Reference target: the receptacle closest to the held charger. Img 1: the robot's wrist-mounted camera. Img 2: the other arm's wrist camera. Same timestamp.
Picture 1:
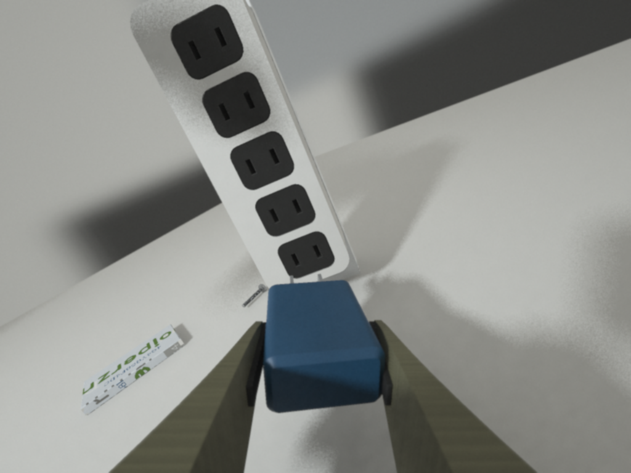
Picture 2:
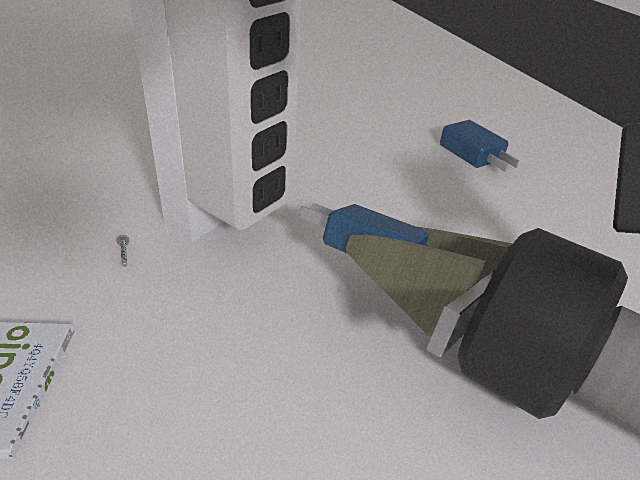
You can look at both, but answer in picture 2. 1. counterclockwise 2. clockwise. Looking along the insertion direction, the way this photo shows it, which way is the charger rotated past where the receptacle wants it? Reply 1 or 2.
2
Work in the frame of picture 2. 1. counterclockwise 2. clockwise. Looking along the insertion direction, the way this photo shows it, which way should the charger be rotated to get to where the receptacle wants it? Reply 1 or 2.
1
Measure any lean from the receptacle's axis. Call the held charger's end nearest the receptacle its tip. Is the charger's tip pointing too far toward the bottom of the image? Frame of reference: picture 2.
Yes
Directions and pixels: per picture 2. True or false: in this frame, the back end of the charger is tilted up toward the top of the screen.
True
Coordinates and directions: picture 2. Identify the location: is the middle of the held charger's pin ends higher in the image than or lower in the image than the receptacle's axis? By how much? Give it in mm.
lower, 1.0 mm
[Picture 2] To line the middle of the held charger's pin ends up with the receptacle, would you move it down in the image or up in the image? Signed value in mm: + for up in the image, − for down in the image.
+1.0
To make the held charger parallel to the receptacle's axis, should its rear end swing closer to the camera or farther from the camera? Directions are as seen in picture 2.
closer
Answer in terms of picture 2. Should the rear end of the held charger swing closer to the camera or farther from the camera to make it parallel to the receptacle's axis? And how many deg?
closer, 6°
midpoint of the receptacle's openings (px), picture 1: (306, 255)
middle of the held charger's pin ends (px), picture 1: (305, 280)
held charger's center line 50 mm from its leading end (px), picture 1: (319, 352)
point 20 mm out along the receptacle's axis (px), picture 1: (305, 272)
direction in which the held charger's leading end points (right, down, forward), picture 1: [-0.12, -0.29, 0.95]
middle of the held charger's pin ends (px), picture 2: (306, 209)
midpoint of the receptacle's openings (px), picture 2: (269, 189)
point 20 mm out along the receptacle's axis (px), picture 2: (297, 203)
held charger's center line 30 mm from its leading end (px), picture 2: (356, 229)
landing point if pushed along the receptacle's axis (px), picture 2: (269, 191)
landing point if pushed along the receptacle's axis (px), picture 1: (307, 257)
